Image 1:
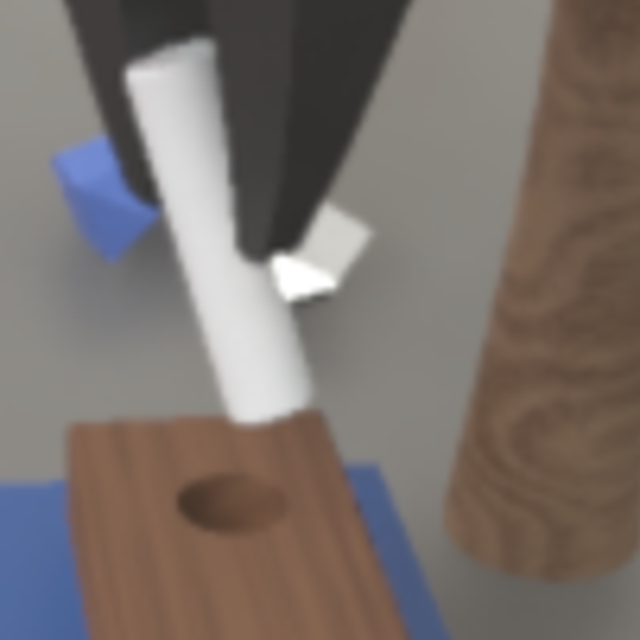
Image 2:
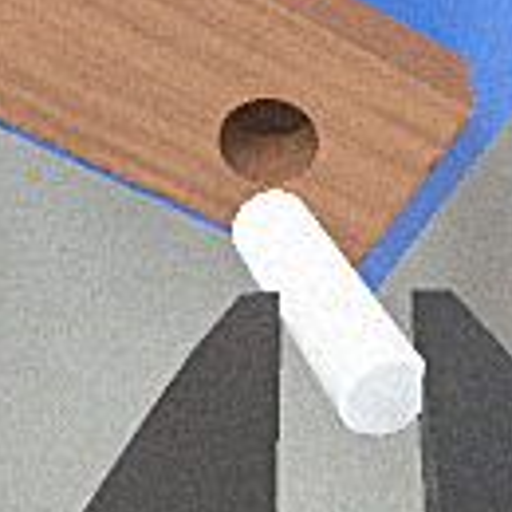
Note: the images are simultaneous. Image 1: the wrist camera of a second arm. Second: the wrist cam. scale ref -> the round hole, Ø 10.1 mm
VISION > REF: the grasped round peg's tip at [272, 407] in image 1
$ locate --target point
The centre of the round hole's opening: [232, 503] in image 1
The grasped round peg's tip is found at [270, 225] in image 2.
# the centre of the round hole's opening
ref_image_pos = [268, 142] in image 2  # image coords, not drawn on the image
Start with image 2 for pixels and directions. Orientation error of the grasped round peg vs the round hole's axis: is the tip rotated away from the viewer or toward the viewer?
Away

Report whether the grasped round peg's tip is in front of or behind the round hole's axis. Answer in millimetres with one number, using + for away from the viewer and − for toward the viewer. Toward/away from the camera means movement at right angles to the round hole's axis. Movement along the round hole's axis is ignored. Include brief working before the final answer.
Image 2: tip at [270, 225], round hole at [268, 142]
Image 1: tip at [272, 407], round hole at [232, 503]
Let g be the gap along the axis, d the offset away from image 2's camera, and s the offset to the right in image 2
s ≈ 0.7 mm
In image 2 it looks 8.0 mm out along the axis: 0.52 g + 0.85 d = 8.0
In image 1 it looks 8.6 mm out along the axis: 0.84 g + 0.32 d + 0.44 s = 8.6
Solving: g = 8.2 mm, d = 4.4 mm
Answer: 4.4

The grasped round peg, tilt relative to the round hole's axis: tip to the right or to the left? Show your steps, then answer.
Tip at [270, 225]
30 mm back along its center line: [381, 389]
If it were straight, that would be at [256, 446]
The difference has a component of 120.1 px to the right
At about 12.81 px/mm, that's 120.1 / 12.81 = 9.4 mm
Its back end leans asin(9.4 / 30) = 18° that way, so its tip points to the left
Answer: Left
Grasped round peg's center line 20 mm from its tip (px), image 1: [208, 189]
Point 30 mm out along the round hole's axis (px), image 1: [246, 187]
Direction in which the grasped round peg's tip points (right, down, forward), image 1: [0.28, 0.85, 0.45]
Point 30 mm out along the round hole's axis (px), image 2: [254, 335]
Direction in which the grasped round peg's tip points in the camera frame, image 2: [-0.37, -0.46, 0.81]
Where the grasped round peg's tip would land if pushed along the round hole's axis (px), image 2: [273, 180]
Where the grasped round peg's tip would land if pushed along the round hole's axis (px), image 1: [267, 485]
